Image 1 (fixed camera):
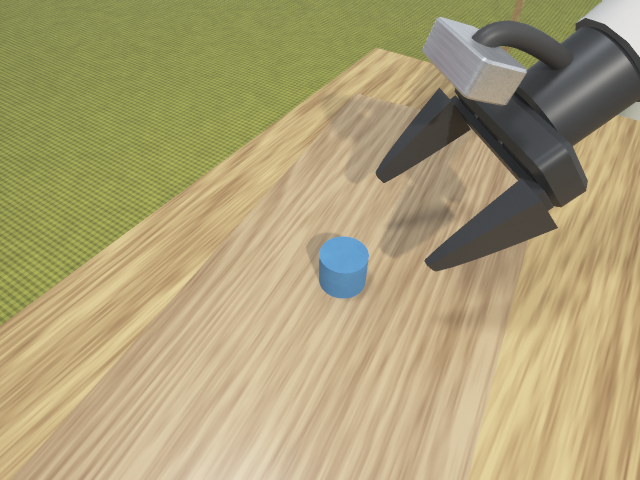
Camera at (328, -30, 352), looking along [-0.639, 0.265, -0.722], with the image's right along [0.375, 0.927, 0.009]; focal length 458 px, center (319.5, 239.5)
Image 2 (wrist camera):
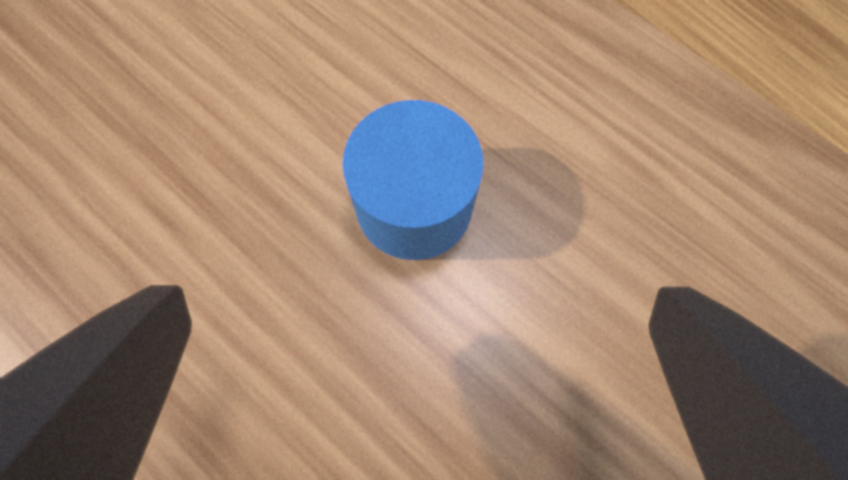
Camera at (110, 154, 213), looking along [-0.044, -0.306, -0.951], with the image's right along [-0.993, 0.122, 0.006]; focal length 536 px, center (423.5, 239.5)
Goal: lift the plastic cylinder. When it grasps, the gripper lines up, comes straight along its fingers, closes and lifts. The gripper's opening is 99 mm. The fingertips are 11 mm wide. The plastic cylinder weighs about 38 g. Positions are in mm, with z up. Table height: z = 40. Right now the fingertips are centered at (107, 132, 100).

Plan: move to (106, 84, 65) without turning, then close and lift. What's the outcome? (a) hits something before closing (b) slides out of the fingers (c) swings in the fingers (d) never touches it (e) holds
e

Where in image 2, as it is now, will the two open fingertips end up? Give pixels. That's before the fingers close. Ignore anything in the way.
(240, 171) and (567, 172)

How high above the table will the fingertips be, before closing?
25 mm
